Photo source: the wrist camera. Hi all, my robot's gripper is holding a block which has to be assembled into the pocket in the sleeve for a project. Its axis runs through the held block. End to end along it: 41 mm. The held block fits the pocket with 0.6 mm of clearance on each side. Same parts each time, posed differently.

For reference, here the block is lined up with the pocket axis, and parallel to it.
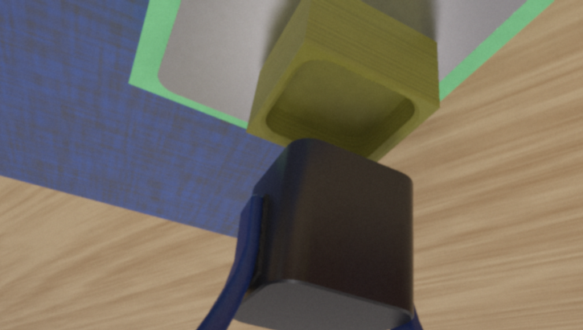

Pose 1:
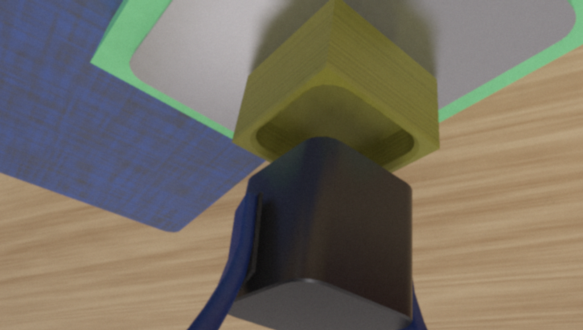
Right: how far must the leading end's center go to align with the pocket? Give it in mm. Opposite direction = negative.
0.0
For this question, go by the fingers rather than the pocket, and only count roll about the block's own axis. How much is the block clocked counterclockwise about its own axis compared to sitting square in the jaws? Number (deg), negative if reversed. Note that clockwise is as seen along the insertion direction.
-13
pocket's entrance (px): (333, 145)
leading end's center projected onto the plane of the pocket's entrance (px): (333, 145)

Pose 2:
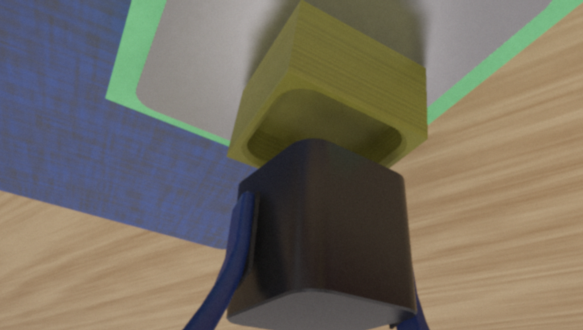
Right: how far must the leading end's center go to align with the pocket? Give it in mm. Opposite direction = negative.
-1.0
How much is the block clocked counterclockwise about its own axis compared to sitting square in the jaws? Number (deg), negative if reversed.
-11
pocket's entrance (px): (321, 148)
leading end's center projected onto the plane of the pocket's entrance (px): (325, 144)

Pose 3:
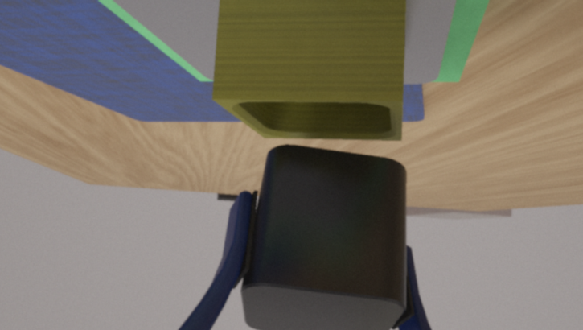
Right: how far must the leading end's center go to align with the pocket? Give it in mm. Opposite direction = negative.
-4.5
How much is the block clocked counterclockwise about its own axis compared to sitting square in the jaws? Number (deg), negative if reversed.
+22
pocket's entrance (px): (320, 123)
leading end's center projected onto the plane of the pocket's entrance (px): (334, 129)

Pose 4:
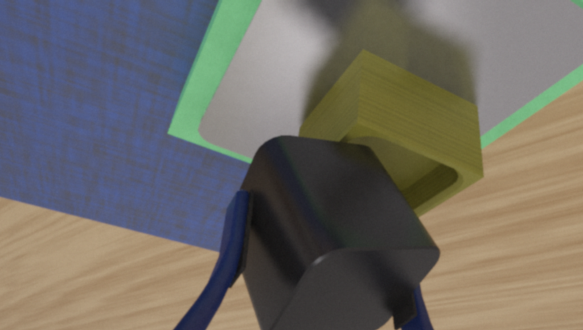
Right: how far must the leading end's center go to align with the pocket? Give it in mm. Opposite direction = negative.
+25.9
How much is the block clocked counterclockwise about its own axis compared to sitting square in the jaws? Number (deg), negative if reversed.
+4
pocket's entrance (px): (380, 185)
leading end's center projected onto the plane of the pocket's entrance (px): (305, 155)

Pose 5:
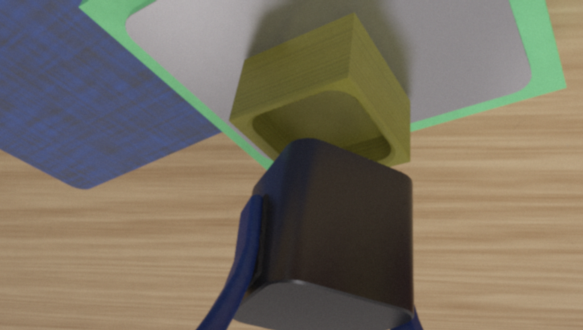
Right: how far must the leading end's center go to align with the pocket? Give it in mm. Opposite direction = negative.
-4.2
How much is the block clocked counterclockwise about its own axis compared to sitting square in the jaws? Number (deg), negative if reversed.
0
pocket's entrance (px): (322, 142)
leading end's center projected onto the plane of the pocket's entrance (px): (337, 118)

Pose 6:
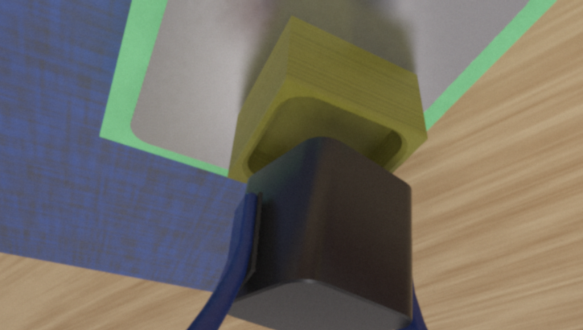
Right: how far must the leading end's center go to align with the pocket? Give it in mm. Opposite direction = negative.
-1.9
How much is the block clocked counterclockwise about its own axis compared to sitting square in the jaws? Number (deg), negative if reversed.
-13
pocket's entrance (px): (322, 159)
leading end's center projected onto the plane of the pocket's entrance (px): (328, 156)

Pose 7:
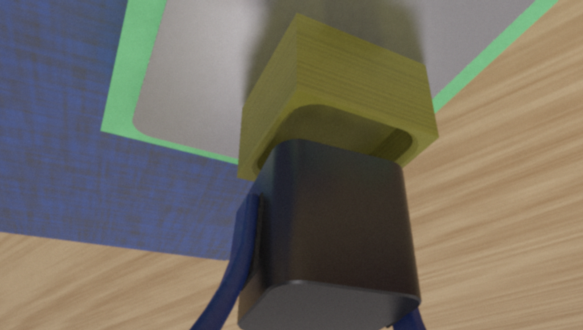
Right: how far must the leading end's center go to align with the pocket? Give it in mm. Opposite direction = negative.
+3.9
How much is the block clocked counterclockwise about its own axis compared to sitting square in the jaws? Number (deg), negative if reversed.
+4
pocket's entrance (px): (333, 158)
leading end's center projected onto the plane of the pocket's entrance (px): (320, 155)
